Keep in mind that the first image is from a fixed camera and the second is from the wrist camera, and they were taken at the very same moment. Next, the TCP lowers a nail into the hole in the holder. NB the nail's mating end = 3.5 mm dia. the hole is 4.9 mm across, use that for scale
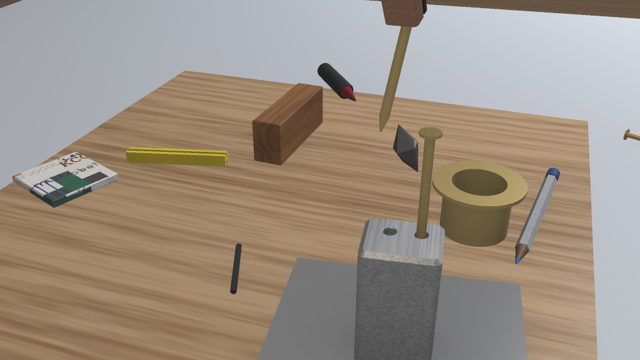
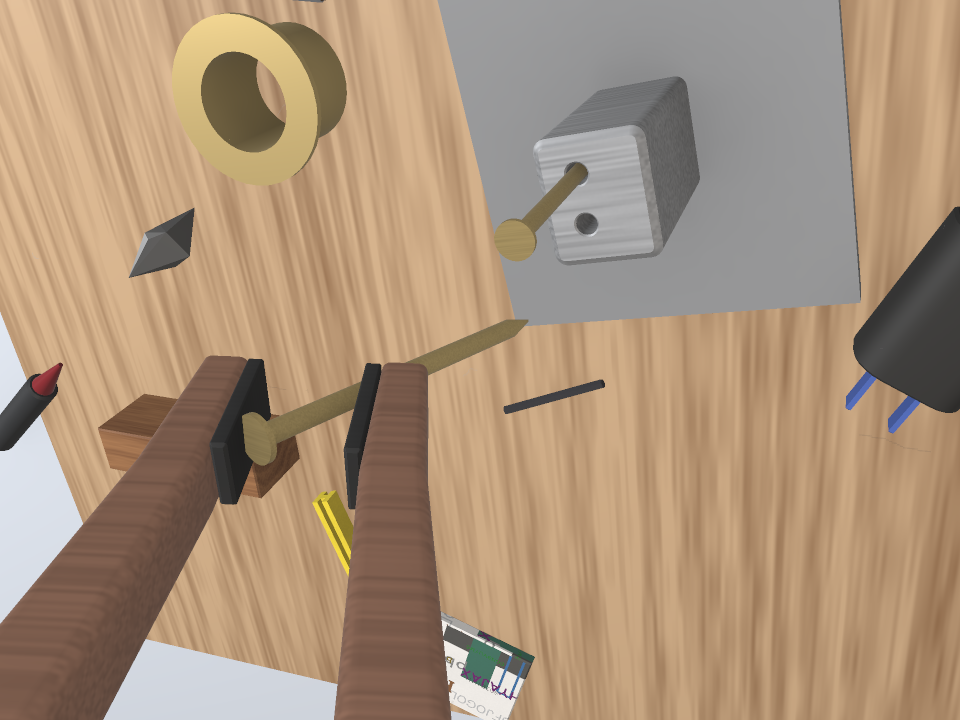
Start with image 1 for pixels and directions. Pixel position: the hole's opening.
(389, 231)
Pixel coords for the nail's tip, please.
(380, 131)
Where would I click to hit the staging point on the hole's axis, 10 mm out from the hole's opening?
(391, 207)
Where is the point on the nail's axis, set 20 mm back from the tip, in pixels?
(395, 73)
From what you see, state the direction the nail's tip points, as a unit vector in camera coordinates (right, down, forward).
[-0.22, 0.95, 0.21]
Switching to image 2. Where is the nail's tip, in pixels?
(527, 320)
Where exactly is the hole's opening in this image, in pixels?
(586, 224)
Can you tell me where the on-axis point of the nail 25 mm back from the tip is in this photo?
(435, 361)
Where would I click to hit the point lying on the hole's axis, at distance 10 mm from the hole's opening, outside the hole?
(574, 240)
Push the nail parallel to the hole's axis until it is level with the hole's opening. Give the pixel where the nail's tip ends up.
(581, 248)
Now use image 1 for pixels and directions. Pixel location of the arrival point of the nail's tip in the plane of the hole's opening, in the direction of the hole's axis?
(375, 226)
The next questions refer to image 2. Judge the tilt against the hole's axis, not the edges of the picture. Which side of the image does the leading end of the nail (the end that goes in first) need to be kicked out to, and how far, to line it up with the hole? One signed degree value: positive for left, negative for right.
20°
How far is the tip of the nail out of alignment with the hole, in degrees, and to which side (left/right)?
20 degrees, right
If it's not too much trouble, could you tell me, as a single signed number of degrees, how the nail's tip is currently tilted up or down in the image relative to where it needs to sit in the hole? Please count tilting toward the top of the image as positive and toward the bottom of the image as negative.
-4°
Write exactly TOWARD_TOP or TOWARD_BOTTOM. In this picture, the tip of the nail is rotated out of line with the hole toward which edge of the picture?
TOWARD_BOTTOM
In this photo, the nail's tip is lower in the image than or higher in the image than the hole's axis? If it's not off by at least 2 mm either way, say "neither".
lower
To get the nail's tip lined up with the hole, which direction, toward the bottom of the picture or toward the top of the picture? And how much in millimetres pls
5.7 mm up
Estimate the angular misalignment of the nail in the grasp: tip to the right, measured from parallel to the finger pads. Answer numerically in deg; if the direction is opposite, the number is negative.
40
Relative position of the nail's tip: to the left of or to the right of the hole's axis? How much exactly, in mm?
0.8 mm left
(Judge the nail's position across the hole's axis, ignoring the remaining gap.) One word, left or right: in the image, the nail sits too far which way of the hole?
left
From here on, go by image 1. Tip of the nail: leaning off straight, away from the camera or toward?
Toward
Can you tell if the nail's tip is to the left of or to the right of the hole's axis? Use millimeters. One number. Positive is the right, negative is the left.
-5.1
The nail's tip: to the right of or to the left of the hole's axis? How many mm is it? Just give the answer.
5.1 mm left
